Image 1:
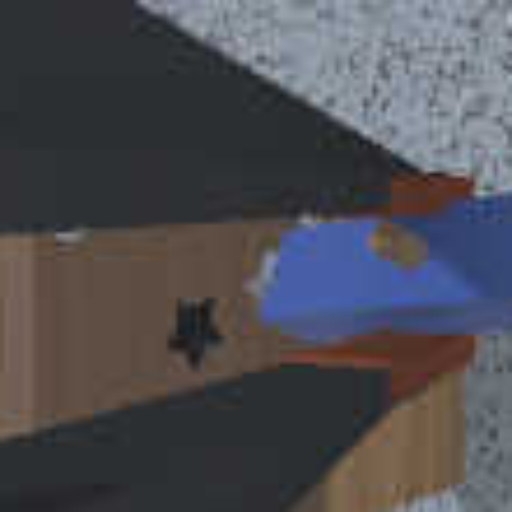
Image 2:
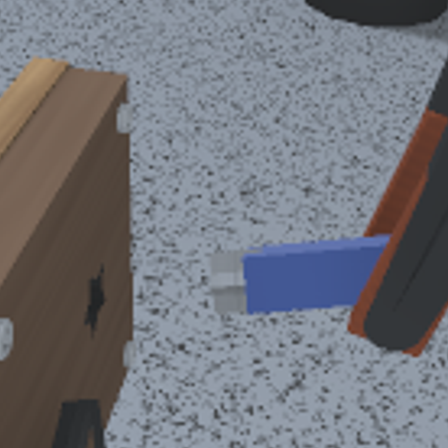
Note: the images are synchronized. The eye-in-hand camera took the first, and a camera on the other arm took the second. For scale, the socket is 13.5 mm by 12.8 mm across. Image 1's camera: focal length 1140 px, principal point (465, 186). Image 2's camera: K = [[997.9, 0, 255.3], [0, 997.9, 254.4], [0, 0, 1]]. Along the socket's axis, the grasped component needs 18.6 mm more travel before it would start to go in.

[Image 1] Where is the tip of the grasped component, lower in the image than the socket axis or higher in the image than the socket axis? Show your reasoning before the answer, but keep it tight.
Tip at (272, 288), socket at (194, 331)
Gap along the axis ≈ 18.6 mm
Pushed straight in, it lands at (189, 283)
Its miss has a component of 47.6 px toward the top of the picture
Scale that way ≈ 6.11 px/mm
Offset = 47.6 / 6.11 = 7.8 mm
=> higher

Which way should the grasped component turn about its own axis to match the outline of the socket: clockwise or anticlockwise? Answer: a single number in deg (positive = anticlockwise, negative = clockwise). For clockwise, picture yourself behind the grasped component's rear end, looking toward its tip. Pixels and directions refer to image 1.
27

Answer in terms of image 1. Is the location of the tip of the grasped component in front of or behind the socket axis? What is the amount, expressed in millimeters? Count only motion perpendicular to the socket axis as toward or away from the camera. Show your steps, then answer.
Image 1: tip at (272, 288), socket at (194, 331)
Image 2: tip at (213, 282), socket at (95, 300)
Let g be the gap along the axis, d the offset away from image 1's camera, and s the offset downward in image 1
s ≈ -7.8 mm
In image 1 it looks 10.7 mm out along the axis: 0.67 g + 0.74 d + 0.02 s = 10.7
In image 2 it looks 19.4 mm out along the axis: 0.97 g + 0.12 d - 0.21 s = 19.4
Solving: g = 18.6 mm, d = -2.1 mm
=> in front, 2.1 mm

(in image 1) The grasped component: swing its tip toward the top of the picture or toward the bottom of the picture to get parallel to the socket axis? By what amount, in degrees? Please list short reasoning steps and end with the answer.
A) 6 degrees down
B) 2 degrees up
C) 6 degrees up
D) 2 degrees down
Tip at (272, 288)
30 mm back along its center line: (400, 274)
If it were straight, that would be at (427, 299)
The difference has a component of 22.0 px toward the top of the picture
At about 7.24 px/mm, that's 22.0 / 7.24 = 3.0 mm
Its rear end leans asin(3.0 / 30) = 6° that way, so its tip points toward the bottom of the picture
=> C

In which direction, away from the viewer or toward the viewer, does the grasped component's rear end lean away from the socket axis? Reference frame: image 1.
toward

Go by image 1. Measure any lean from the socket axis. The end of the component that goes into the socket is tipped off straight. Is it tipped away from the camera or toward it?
away

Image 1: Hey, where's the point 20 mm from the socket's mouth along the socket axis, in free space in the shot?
(283, 340)

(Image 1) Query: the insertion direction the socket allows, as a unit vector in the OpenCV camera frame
[-0.82, 0.00, 0.57]

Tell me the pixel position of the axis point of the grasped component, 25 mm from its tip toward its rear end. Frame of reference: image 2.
(358, 270)

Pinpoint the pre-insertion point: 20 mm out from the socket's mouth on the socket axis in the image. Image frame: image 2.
(212, 317)

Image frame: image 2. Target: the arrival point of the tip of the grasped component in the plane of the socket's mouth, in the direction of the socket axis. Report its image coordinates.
(108, 268)
